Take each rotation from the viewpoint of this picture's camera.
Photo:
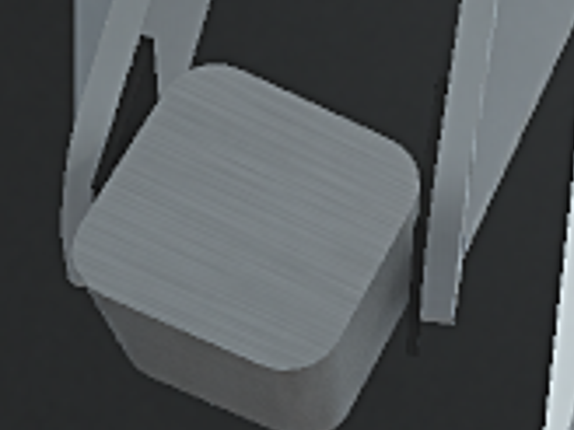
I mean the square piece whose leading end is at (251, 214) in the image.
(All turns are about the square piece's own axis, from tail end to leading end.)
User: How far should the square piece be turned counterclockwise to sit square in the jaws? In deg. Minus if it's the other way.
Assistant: 19
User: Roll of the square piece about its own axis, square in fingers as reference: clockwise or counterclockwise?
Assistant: clockwise
